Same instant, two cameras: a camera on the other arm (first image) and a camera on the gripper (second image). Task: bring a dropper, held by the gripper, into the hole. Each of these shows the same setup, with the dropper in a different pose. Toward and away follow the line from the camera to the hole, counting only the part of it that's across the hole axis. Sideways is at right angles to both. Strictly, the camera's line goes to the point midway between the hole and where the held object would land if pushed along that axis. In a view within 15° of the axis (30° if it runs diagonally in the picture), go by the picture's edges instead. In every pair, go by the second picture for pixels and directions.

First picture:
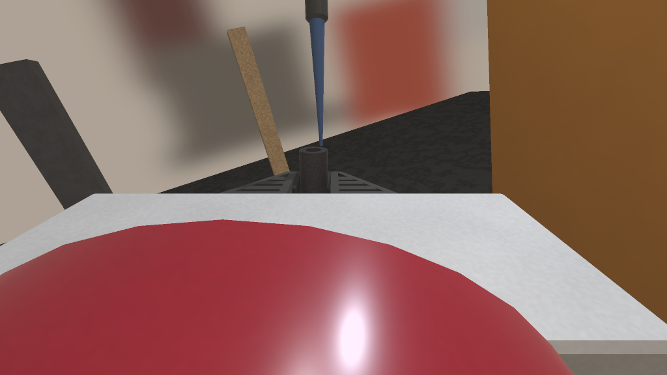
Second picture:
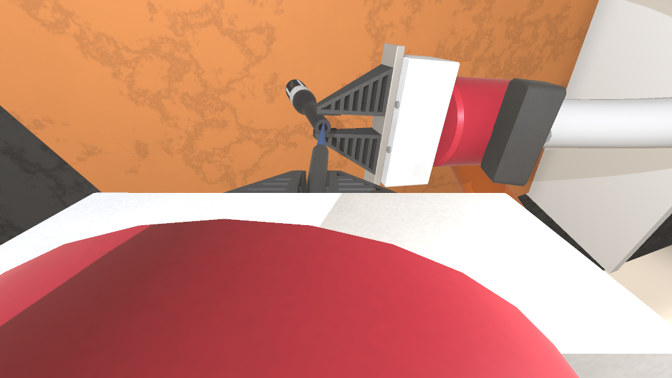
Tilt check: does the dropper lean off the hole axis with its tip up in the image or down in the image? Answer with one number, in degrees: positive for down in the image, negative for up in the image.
-0.3
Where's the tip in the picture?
[323, 123]
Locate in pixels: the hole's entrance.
[323, 127]

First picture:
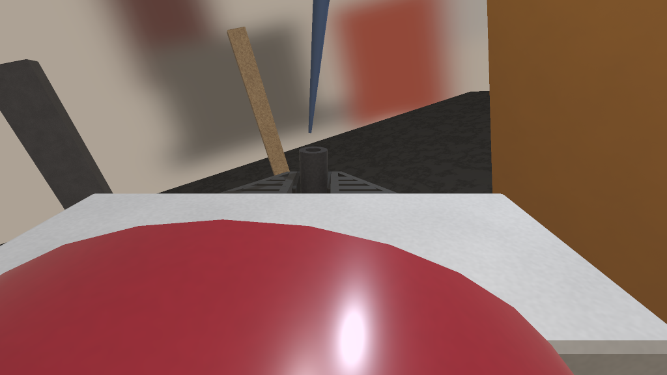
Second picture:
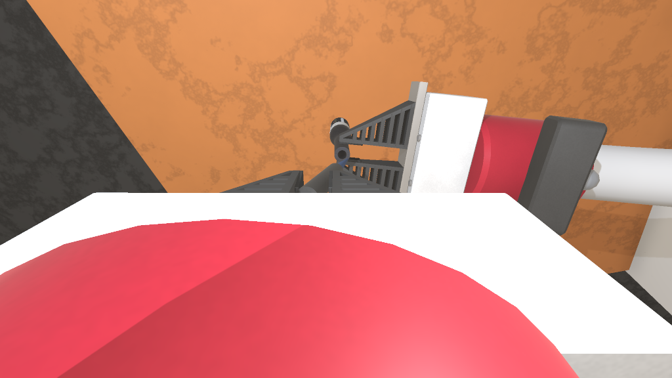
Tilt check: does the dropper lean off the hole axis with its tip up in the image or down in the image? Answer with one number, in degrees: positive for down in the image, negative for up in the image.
6.8
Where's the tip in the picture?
[347, 159]
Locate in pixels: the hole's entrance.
[342, 154]

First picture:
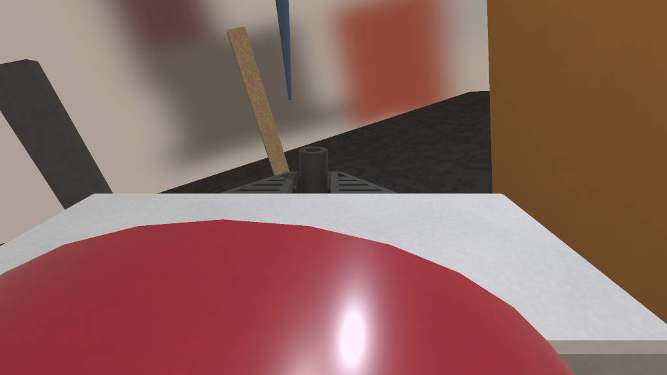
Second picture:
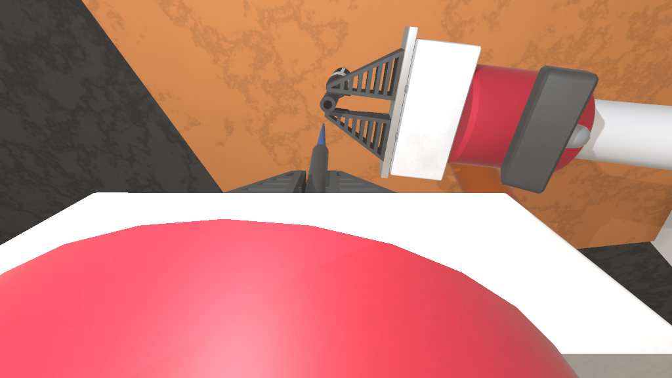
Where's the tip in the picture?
[323, 123]
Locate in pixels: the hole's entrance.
[327, 104]
